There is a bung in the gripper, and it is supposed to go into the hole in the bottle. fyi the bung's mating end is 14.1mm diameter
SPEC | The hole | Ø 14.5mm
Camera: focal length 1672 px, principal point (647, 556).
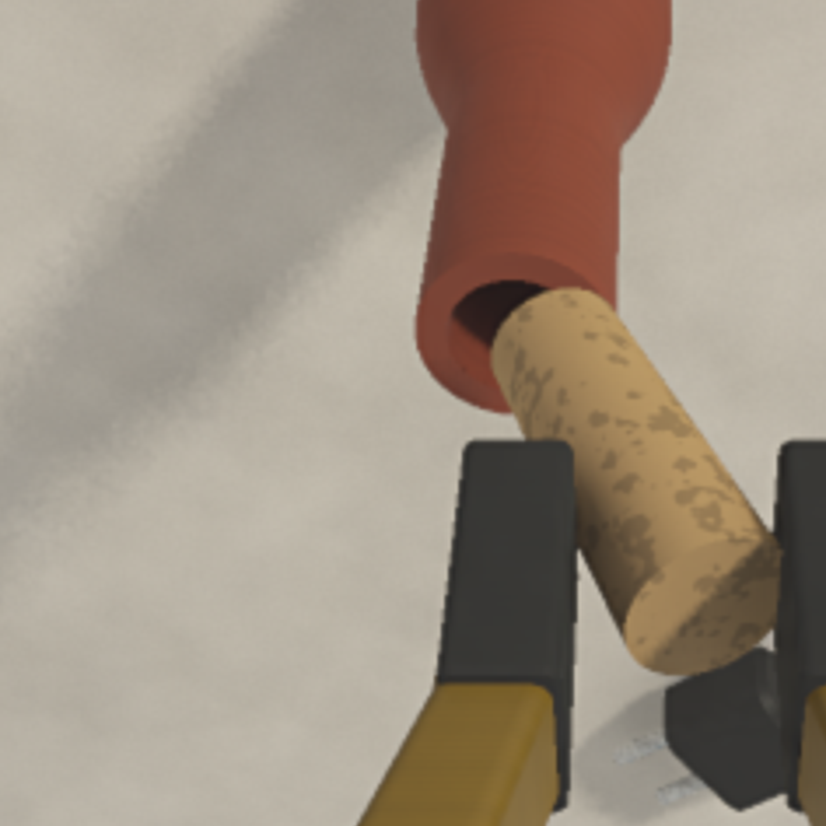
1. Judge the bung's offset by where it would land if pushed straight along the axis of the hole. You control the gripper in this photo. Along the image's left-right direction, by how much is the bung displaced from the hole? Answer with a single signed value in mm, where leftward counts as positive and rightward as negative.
-4.1 mm
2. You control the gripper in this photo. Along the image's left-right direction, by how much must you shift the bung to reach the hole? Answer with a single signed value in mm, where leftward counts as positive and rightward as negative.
+4.1 mm
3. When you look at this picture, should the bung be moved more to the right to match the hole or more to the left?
left
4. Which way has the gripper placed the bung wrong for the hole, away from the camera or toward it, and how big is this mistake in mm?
Toward the camera, 8.7 mm.
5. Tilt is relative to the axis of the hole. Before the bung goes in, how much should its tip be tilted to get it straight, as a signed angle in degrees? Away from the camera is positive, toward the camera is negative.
-3°
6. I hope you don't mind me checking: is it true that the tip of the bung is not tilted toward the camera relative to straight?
Yes
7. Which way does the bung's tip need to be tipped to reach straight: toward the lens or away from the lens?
Toward the lens, by 3°.
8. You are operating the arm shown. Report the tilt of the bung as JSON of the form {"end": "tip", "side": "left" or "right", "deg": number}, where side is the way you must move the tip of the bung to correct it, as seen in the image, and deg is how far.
{"end": "tip", "side": "right", "deg": 21}
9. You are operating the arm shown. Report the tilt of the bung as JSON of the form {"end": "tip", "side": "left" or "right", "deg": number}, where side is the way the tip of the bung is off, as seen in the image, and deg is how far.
{"end": "tip", "side": "left", "deg": 21}
